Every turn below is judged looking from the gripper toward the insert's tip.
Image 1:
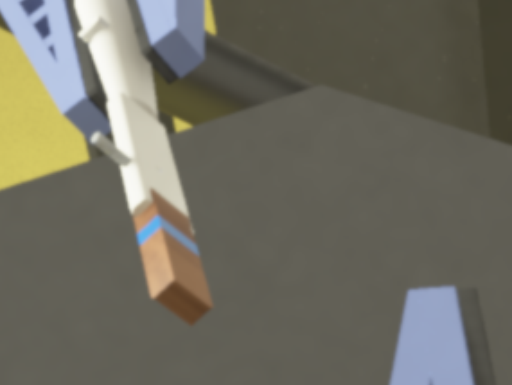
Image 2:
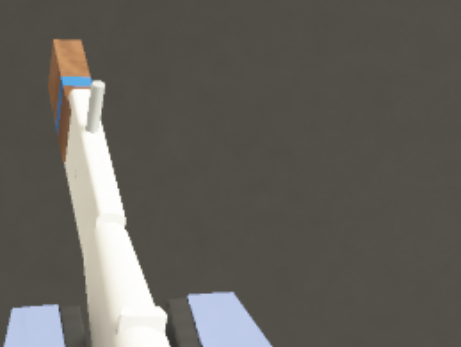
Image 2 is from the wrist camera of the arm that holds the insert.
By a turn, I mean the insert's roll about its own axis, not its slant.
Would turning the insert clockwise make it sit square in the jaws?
No
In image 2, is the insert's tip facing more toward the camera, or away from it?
Away
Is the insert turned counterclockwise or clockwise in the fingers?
Clockwise
